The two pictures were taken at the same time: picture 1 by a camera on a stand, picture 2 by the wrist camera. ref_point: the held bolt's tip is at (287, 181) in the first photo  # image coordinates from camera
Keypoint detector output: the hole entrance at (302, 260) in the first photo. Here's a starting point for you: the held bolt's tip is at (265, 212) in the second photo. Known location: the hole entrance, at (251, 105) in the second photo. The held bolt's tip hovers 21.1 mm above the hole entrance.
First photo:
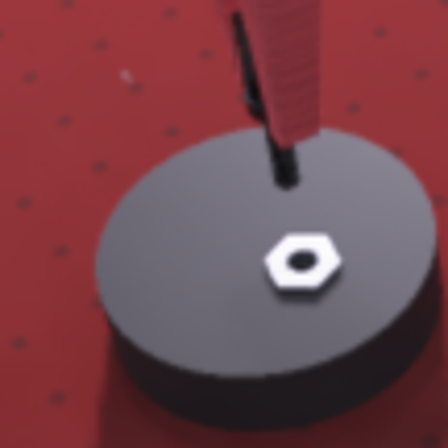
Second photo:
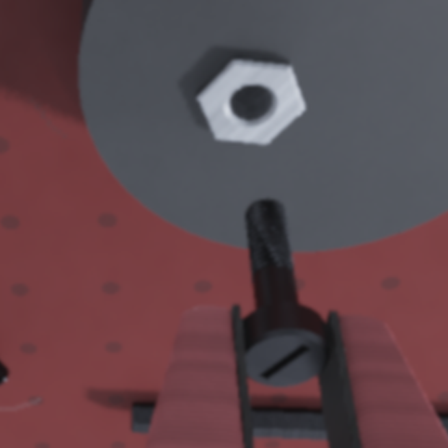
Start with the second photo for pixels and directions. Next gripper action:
It's lined up and straight, so guide it straight in.
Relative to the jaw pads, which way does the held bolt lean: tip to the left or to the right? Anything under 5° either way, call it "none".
none
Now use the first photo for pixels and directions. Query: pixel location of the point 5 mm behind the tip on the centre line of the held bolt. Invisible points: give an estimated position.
(284, 161)
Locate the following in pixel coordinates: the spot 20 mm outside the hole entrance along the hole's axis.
(288, 185)
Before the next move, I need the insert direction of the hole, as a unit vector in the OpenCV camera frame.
[0.04, 0.73, 0.68]
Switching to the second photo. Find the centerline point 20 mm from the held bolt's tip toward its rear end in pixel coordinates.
(281, 339)
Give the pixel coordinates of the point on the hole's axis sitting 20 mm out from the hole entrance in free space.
(264, 206)
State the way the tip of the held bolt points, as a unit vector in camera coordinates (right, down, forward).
[0.04, -0.76, 0.65]
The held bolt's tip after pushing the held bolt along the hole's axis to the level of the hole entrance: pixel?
(251, 105)
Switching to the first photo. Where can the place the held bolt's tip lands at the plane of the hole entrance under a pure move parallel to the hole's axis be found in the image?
(302, 260)
